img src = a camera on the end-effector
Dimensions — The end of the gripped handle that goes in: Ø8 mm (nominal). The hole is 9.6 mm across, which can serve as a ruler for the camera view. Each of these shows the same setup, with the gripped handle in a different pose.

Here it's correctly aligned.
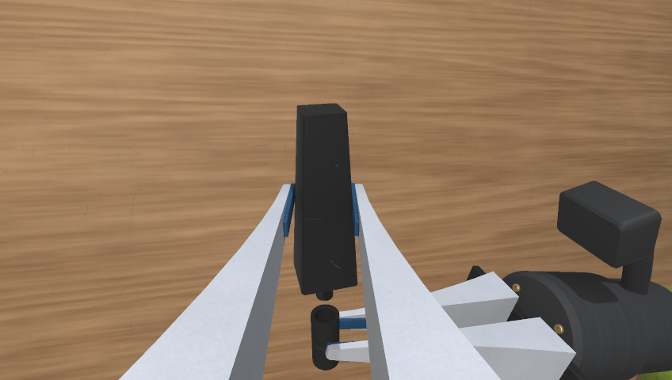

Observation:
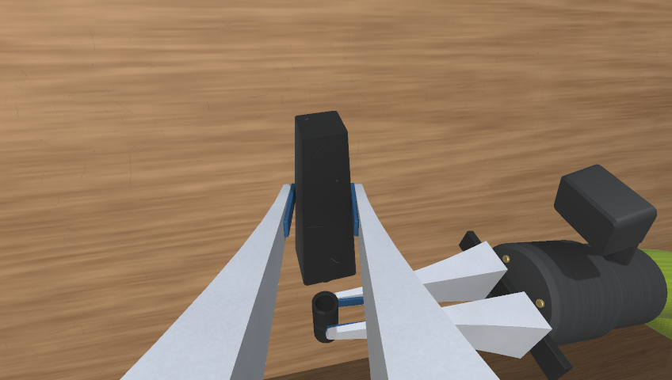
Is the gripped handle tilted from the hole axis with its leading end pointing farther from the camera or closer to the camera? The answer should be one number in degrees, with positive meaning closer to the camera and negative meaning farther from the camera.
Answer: 0.0
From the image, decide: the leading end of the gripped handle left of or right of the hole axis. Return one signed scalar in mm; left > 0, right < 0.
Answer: -0.4
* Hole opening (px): (325,302)
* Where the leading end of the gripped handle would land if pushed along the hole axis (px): (325,294)
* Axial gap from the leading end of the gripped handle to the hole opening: 16.1 mm

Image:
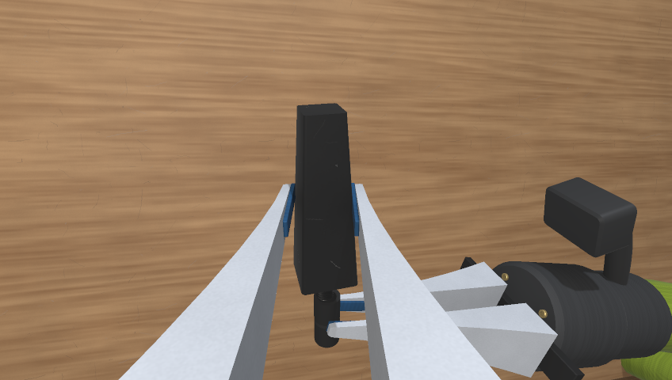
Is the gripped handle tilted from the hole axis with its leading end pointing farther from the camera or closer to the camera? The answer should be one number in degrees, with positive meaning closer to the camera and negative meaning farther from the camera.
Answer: 0.0
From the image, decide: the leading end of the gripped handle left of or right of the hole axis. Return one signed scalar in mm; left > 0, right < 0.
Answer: 1.1
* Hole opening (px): (327,295)
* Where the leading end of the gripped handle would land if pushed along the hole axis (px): (324,318)
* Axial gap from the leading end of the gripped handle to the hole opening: 14.2 mm

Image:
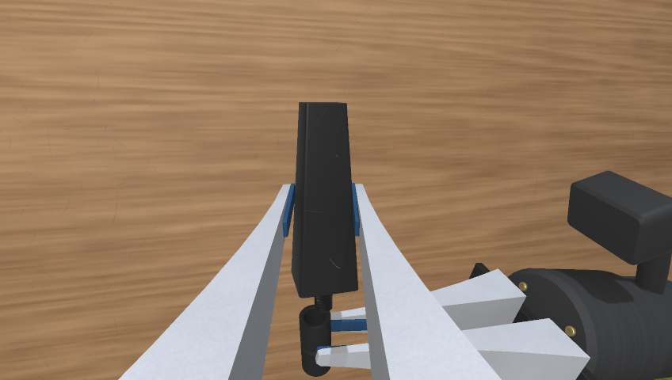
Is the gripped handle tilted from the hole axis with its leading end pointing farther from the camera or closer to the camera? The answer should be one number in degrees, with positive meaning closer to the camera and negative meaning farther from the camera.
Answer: 11.5
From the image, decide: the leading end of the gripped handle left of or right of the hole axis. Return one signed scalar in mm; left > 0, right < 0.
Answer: -3.8
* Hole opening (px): (314,316)
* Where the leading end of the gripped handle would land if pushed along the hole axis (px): (323,312)
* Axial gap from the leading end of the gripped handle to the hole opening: 2.8 mm

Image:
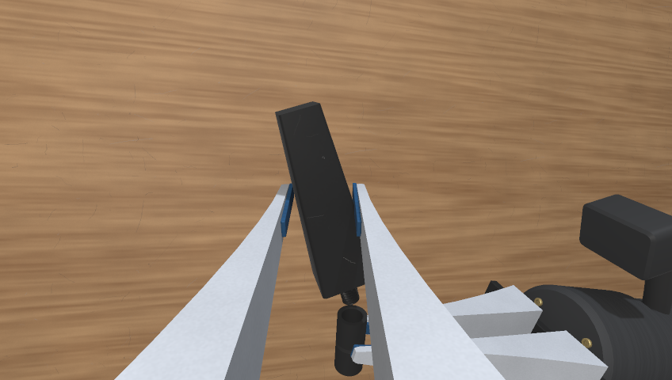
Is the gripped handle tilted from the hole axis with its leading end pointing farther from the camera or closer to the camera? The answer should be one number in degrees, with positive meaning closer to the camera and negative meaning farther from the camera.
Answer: 0.0
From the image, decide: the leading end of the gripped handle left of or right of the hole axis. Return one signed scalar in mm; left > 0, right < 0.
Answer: 1.1
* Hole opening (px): (352,314)
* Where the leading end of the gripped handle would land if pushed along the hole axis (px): (349,316)
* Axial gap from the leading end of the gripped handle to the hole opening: 9.3 mm

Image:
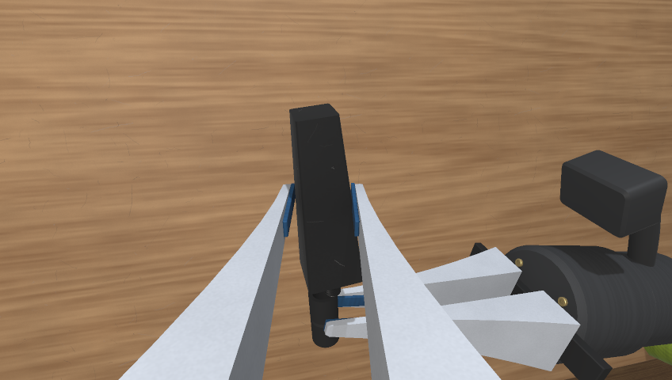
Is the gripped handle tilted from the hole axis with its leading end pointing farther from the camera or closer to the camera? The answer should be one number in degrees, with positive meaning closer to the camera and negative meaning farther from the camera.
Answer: -1.7
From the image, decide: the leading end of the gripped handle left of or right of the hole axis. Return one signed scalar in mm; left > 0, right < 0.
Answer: -4.7
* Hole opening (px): (322,291)
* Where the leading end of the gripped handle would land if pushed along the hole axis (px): (332,291)
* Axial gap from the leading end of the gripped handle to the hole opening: 0.3 mm

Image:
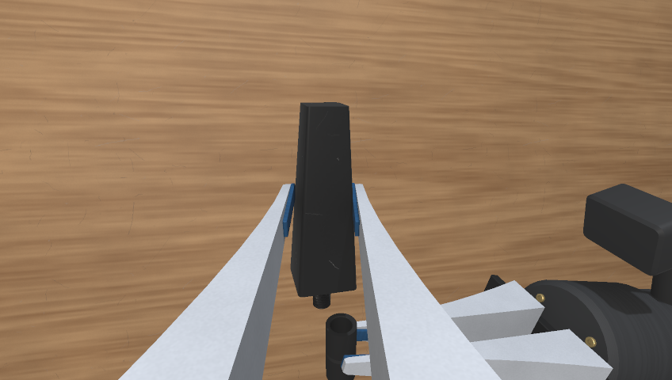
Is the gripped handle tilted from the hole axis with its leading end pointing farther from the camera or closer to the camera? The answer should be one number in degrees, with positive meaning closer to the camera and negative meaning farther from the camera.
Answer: 5.5
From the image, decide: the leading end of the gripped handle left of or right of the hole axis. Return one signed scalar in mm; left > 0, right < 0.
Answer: 8.6
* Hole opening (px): (341,324)
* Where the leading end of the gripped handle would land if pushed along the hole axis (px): (321,315)
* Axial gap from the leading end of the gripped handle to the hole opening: 6.6 mm

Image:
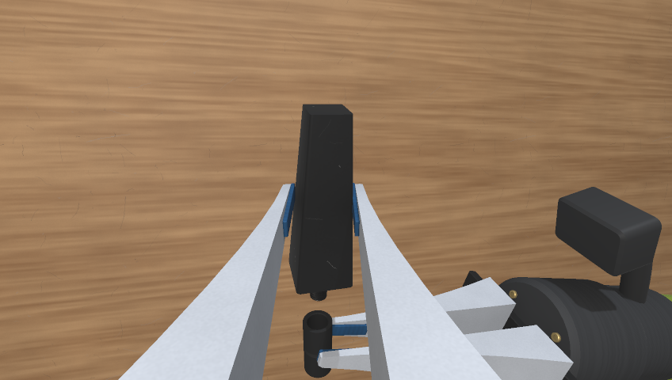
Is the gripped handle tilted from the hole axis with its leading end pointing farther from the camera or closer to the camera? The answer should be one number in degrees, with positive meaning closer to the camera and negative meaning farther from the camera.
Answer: 0.0
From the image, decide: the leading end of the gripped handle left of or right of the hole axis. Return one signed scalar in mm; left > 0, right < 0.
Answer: -0.5
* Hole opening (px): (317,321)
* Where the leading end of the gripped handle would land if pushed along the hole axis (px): (318,313)
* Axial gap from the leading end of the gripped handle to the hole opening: 11.4 mm
